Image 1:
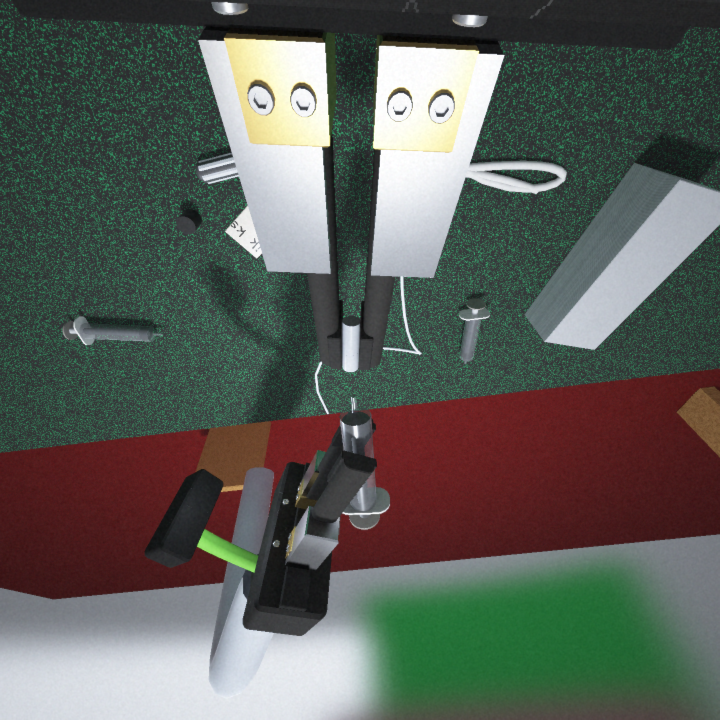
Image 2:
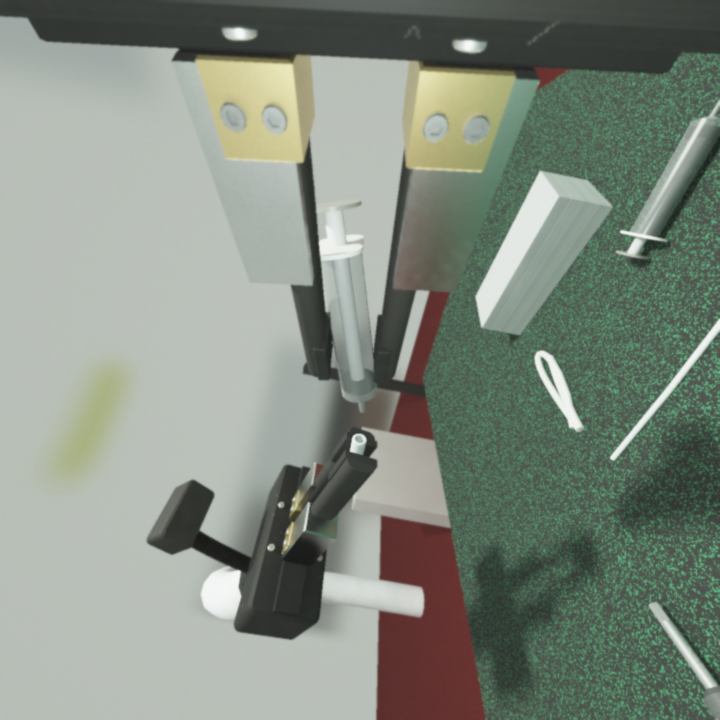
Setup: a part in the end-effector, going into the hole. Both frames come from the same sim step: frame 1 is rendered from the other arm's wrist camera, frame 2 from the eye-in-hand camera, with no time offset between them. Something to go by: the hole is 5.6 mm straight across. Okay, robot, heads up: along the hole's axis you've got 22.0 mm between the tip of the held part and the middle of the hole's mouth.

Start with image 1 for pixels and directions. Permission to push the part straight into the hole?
Not yet. Tilt the part's back end 6° left and 15° away from the camera, pivoting on its leading end. Shift the part 2 mm left and 1 mm away from the camera. Then guide it straight in.
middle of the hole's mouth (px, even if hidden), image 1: (350, 367)
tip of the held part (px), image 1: (353, 396)
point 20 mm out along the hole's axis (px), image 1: (350, 392)
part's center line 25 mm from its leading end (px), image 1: (356, 430)
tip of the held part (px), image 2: (362, 410)
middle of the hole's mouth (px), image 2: (359, 439)
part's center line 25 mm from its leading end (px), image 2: (357, 373)
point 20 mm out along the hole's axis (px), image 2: (364, 416)
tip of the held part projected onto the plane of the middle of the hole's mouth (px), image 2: (357, 435)
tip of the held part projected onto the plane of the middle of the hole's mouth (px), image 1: (354, 368)
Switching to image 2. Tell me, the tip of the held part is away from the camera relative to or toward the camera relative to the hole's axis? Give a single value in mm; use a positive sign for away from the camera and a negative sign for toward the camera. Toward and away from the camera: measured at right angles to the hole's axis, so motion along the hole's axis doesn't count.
2
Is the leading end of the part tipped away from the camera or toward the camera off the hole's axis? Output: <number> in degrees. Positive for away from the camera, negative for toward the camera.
-4
